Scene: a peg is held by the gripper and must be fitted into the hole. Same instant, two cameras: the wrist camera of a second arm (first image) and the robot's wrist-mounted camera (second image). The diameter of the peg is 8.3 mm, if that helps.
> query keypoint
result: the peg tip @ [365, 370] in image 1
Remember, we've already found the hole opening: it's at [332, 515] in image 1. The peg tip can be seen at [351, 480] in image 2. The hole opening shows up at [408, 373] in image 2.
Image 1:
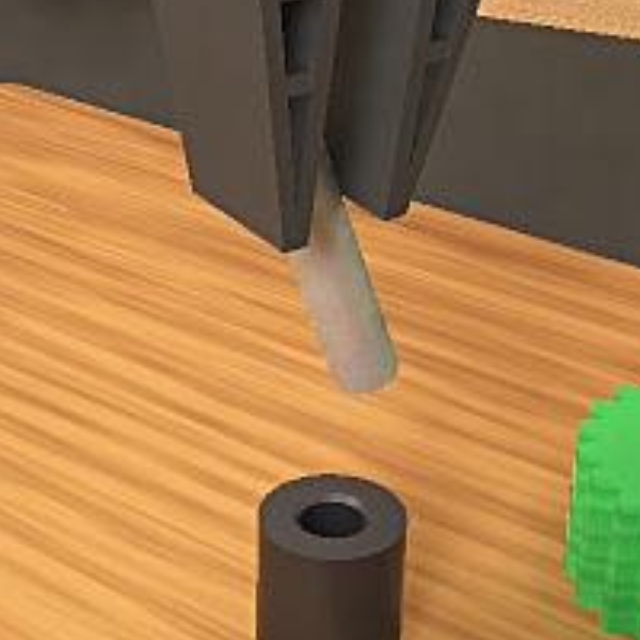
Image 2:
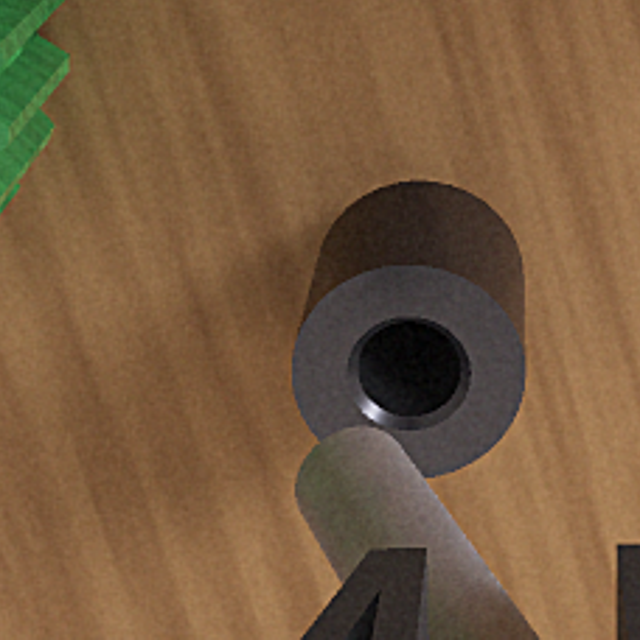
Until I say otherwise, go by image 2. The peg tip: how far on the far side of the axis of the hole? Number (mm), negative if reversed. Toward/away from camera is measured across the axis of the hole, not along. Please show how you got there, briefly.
Image 2: tip at [351, 480], hole at [408, 373]
Image 1: tip at [365, 370], hole at [332, 515]
Let g be the gap along the axis, d the offset away from image 2's camera, and s the offset to the right in image 2
s ≈ -3.2 mm
In image 2 it looks 7.8 mm out along the axis: 0.44 g + 0.9 d + 0.02 s = 7.8
In image 1 it looks 17.7 mm out along the axis: 0.83 g + 0.48 d - 0.3 s = 17.7
Solving: g = 21.1 mm, d = -1.6 mm
Final answer: -1.6
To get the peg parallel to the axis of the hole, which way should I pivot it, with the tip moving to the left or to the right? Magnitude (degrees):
22 degrees right
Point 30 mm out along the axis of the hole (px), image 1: [339, 306]
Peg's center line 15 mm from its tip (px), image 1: [333, 279]
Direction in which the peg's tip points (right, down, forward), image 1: [0.28, 0.74, 0.62]
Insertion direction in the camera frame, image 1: [-0.02, 0.90, 0.44]
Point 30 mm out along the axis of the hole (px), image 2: [385, 572]
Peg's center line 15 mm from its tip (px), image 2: [422, 589]
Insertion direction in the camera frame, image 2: [-0.02, -0.24, 0.97]
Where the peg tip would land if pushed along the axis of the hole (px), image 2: [373, 352]
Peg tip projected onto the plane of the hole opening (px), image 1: [359, 514]
